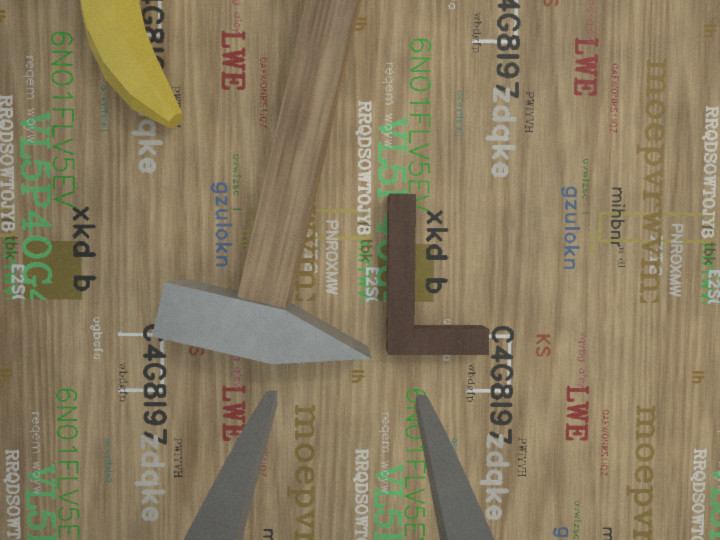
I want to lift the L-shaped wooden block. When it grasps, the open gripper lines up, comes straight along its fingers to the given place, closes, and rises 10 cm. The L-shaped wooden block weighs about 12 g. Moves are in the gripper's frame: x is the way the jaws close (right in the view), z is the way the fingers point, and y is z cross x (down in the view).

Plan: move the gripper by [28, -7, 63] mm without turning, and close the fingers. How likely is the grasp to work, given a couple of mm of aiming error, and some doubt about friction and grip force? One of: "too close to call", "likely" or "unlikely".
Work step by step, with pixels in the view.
Open fingertips: [353, 306] and [454, 309]
Their height above the table: 18 mm
Way in: clear.
Between the pads: nothing. They close 6 mm short of it.
Answer: unlikely

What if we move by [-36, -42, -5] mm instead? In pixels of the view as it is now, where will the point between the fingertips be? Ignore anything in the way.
[240, 300]

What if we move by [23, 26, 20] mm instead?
[397, 417]

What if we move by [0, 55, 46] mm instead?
[345, 425]

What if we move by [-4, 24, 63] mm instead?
[341, 357]

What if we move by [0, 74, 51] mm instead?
[345, 445]

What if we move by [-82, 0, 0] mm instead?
[127, 392]

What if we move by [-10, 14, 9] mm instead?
[322, 411]

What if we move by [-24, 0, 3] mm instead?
[283, 391]
